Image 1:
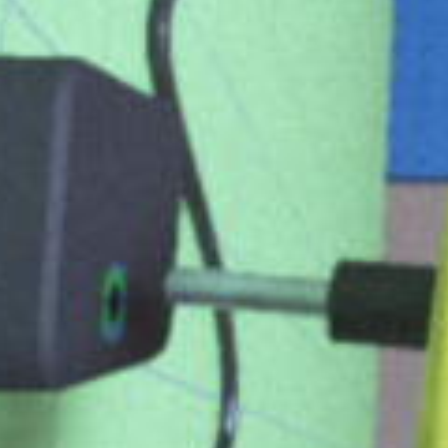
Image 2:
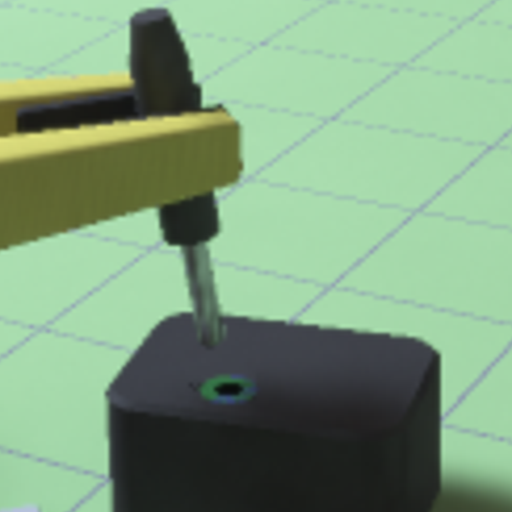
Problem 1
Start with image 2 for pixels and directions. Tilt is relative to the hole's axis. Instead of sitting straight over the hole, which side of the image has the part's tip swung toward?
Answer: Right
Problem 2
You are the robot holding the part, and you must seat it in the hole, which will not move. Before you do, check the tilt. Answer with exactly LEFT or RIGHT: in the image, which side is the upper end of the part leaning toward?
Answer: LEFT
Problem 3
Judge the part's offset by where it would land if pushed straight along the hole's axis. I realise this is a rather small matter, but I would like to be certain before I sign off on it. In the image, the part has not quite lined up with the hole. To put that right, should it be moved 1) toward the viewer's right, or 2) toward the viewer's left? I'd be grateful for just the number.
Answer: 1
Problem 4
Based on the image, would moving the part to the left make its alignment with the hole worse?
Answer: Yes
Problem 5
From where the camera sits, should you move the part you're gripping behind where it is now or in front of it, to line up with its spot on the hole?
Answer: In front
